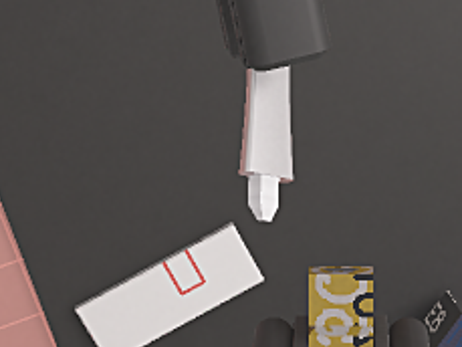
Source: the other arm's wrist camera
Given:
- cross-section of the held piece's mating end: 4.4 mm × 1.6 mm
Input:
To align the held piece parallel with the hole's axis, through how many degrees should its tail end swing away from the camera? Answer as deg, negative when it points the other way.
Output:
-21
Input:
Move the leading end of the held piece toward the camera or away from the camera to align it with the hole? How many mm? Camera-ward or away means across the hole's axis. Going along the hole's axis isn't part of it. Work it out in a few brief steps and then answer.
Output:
Leading end at [265, 220], hole at [340, 269]
Gap along the axis ≈ 7.4 mm
Pushed straight in, it lands at [265, 278]
Its miss has a component of 8.6 px toward the camera
Scale that way ≈ 1.52 px/mm
Offset = 8.6 / 1.52 = 5.7 mm
Answer: Away, 5.7 mm
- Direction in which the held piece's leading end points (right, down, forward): [0.00, 0.94, -0.35]
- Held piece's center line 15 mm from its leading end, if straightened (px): [265, 102]
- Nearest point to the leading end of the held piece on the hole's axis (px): [340, 213]
